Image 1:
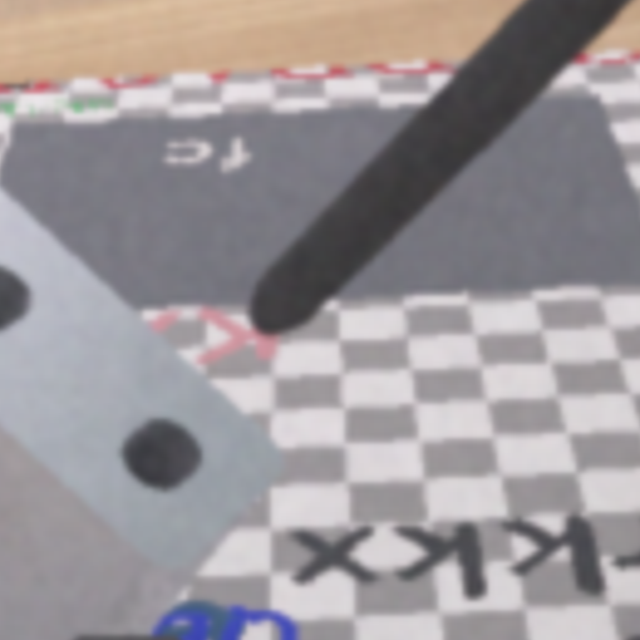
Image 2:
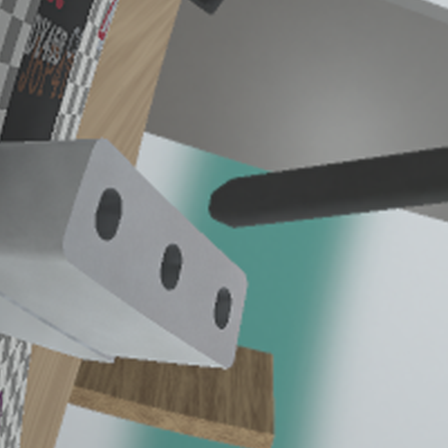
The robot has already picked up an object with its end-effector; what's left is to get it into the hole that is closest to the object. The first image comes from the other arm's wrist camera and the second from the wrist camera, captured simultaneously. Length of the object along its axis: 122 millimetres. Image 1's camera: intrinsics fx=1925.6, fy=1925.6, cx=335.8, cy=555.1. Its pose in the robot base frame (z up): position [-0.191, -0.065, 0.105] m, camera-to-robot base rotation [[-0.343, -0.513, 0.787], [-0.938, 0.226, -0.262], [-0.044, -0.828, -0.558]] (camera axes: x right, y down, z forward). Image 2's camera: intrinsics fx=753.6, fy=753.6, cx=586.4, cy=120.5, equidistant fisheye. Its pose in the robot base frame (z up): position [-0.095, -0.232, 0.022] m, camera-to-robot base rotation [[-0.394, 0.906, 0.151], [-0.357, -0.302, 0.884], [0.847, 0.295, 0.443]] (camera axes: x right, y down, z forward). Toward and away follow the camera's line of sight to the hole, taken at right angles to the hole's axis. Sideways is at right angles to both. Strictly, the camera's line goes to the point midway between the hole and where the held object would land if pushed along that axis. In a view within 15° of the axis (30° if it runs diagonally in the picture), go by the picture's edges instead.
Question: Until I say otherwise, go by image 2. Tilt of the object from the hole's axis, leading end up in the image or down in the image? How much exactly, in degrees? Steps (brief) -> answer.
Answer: Leading end at (215, 205)
30 mm back along its center line: (370, 184)
If it were straight, that would be at (376, 203)
The difference has a component of 18.9 px up in the image
At about 6.39 px/mm, that's 18.9 / 6.39 = 3.0 mm
Its back end leans asin(3.0 / 30) = 6° that way, so its leading end points down in the image
=> 6° down
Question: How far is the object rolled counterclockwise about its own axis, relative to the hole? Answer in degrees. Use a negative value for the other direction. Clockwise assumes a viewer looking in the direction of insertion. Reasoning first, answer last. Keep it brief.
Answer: Across its leading end, its midline runs from (212, 219) to (218, 191)
Matched to the hole, that would run from (212, 219) to (218, 191)
So it's rolled about 0°
=> 0
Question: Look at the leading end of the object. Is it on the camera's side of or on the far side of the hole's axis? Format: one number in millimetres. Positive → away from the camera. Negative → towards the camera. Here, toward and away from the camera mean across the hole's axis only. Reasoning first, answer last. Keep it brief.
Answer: Image 2: leading end at (215, 205), hole at (109, 214)
Image 1: leading end at (268, 316), hole at (162, 454)
Let g be the gap along the axis, d the offset away from image 2's camera, and s the offset downward in image 2
s ≈ -1.7 mm
In image 2 it looks 18.8 mm out along the axis: 0.77 g + 0.64 d = 18.8
In image 1 it looks 0.4 mm across the axis (right is positive): -0.95 d - 0.33 s = 0.4
Solving: g = 24.3 mm, d = 0.2 mm
=> 0.2
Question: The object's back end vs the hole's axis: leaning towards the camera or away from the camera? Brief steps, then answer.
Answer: Leading end at (215, 205)
30 mm back along its center line: (370, 184)
If it were straight, that would be at (376, 203)
The difference has a component of 4.7 px towards the camera
At about 2.11 px/mm, that's 4.7 / 2.11 = 2.2 mm
Its back end leans asin(2.2 / 30) = 4° that way, so its leading end points away from the camera
=> Towards
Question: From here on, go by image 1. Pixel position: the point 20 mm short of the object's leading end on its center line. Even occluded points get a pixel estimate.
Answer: (390, 192)
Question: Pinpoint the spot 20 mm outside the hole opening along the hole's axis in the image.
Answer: (252, 332)
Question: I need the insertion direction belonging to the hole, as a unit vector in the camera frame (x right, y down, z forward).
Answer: [-0.48, 0.53, 0.69]
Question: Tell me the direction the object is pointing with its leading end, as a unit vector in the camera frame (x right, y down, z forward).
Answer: [-0.54, 0.43, 0.73]
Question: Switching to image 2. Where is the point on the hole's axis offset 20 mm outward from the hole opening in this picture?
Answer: (195, 215)
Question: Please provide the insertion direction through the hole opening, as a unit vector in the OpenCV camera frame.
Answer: [-1.00, 0.04, 0.05]
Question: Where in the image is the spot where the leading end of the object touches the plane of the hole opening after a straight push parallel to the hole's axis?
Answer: (109, 204)
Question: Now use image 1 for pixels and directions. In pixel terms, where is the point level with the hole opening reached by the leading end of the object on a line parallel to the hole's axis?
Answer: (158, 465)
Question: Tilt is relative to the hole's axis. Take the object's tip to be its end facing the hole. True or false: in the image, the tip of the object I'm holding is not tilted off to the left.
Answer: False
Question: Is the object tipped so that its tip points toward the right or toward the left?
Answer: Its tip points toward the left.
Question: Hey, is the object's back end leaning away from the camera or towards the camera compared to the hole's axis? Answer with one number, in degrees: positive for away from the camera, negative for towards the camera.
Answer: -4
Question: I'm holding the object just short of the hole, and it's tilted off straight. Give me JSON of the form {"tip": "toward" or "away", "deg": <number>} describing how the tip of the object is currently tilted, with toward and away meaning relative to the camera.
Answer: {"tip": "away", "deg": 4}
